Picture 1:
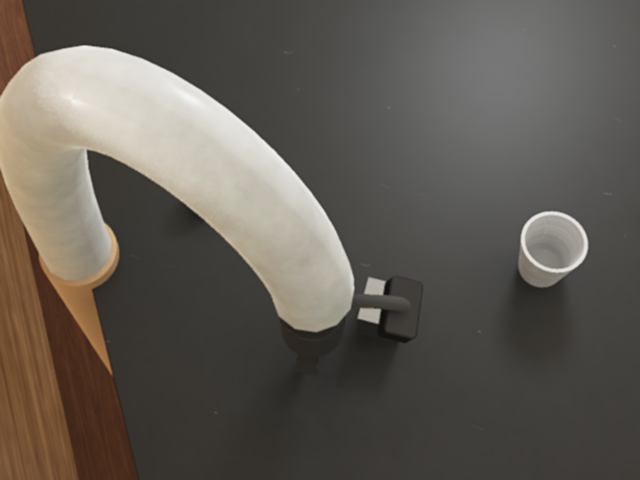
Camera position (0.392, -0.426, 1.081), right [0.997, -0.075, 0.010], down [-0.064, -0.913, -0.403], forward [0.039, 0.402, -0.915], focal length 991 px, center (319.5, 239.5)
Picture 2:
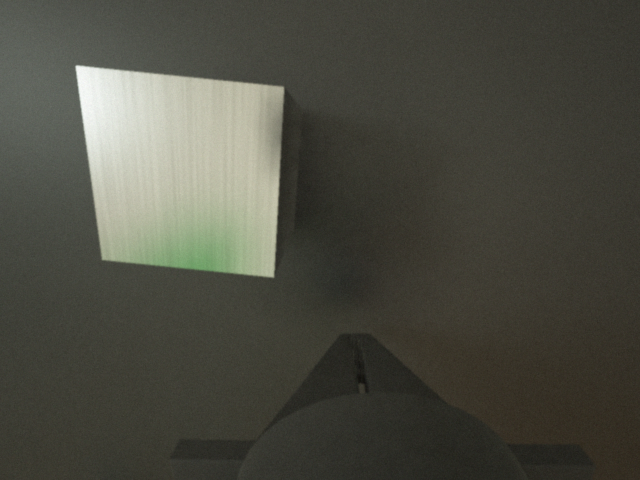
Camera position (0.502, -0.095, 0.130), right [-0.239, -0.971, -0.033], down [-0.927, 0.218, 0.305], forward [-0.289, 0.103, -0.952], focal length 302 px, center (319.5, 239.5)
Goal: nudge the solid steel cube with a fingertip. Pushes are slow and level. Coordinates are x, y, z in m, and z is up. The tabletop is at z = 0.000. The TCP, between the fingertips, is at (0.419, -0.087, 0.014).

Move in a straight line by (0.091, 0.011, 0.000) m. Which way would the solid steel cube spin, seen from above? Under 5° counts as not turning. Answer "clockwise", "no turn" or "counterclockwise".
counterclockwise

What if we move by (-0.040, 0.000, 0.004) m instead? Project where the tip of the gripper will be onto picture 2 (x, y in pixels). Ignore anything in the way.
(373, 412)

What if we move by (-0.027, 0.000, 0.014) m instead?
(370, 409)
